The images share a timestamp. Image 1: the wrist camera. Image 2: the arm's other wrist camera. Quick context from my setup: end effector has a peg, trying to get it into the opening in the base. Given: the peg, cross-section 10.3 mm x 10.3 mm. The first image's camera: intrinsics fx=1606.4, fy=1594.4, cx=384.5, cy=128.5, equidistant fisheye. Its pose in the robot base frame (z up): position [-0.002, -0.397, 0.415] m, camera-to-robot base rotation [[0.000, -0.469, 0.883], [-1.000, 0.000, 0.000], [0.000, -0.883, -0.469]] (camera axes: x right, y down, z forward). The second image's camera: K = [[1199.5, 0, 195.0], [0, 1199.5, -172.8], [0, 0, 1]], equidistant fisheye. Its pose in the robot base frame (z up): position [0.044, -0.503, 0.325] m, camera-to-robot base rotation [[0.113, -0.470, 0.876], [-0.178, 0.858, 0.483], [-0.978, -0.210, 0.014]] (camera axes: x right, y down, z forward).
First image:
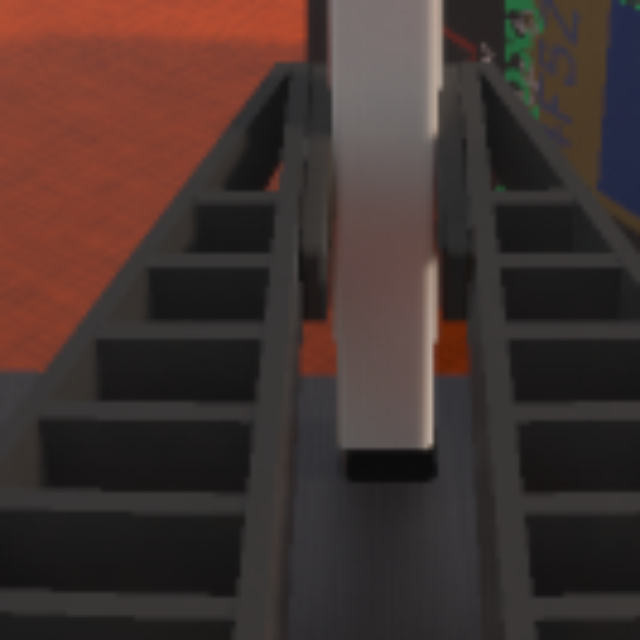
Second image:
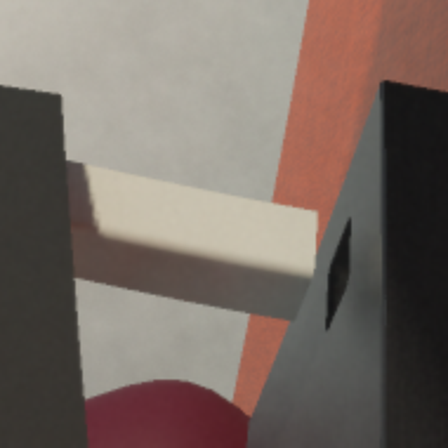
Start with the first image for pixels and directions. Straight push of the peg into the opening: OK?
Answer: Not yet. Shift the peg 1 mm toward the viewer. Then slide it straight in.
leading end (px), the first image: x=384, y=420
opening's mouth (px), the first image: x=389, y=451
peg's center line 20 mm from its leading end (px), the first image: x=384, y=271
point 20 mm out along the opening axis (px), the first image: x=389, y=305
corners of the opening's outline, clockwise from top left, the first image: x=343, y=422, x=435, y=422, x=437, y=481, x=341, y=481
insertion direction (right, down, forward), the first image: [0.00, 0.88, 0.47]
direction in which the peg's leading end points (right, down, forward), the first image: [0.00, 0.88, 0.47]
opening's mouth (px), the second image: x=338, y=274
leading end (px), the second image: x=305, y=266
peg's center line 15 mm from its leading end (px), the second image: x=179, y=242
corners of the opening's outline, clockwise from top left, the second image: x=350, y=212, x=349, y=280, x=325, y=335, x=328, y=268
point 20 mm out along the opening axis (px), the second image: x=170, y=242
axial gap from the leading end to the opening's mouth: 4 mm
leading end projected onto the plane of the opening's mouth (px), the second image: x=337, y=272
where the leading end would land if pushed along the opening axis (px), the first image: x=384, y=447
